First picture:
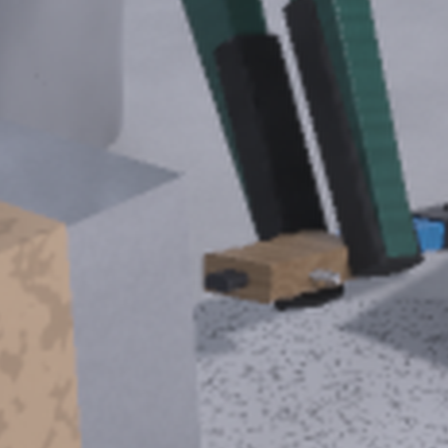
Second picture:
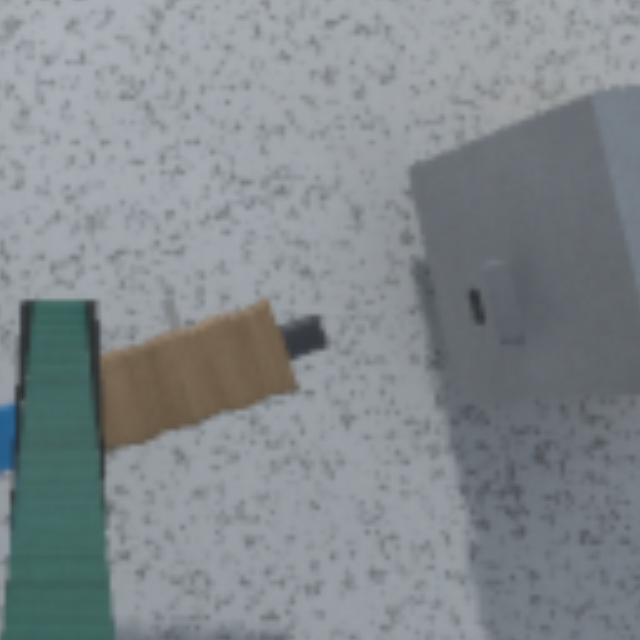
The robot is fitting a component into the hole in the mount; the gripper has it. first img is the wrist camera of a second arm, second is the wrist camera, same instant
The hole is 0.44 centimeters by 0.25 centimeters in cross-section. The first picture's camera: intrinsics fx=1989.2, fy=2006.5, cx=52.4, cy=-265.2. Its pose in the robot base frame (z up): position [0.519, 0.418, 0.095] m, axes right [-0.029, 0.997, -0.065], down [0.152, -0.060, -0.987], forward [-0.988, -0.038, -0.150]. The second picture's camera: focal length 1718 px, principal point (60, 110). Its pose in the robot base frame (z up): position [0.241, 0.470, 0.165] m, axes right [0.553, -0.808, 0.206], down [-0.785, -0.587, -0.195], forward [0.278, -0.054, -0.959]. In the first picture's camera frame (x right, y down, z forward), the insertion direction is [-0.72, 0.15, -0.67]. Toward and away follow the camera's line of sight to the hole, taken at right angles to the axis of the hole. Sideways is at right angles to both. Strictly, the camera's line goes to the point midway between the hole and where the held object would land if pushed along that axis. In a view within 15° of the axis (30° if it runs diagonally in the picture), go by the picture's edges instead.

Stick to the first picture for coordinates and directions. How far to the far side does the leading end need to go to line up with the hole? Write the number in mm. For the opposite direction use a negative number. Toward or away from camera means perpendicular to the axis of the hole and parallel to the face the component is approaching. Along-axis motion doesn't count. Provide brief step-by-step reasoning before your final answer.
The first picture: leading end at (215, 283), hole at (102, 362)
The second picture: leading end at (323, 330), hole at (476, 307)
Let g be the gap along the axis, d the offset away from the first picture's camera, and s the offset downward in the first picture
s ≈ -2.2 mm
In the first picture it looks 16.5 mm out along the axis: 0.79 g - 0.62 d = 16.5
In the second picture it looks 16.0 mm out along the axis: 0.9 g + 0.24 d + 0.36 s = 16.0
Solving: g = 19.2 mm, d = -2.1 mm
Answer: +2.1
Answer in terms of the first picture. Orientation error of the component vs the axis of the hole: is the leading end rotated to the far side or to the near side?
Near side
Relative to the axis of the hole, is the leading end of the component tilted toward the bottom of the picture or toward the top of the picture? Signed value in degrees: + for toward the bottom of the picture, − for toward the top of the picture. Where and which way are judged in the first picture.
-7
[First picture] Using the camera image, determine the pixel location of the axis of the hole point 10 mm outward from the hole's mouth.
(161, 331)
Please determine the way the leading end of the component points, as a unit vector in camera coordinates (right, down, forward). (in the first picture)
[-0.62, -0.08, -0.78]
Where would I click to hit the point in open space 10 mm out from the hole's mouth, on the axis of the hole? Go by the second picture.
(393, 323)
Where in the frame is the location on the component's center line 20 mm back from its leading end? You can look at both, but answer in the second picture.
(143, 390)
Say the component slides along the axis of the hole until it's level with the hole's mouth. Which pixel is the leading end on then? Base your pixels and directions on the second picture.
(487, 299)
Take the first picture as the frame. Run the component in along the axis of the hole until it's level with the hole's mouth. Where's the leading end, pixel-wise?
(104, 339)
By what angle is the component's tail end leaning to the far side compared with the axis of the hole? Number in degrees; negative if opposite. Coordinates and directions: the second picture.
+14
